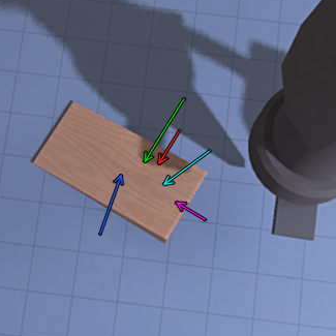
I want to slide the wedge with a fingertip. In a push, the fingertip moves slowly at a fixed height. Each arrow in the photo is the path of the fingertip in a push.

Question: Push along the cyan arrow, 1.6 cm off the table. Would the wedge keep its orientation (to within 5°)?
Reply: No
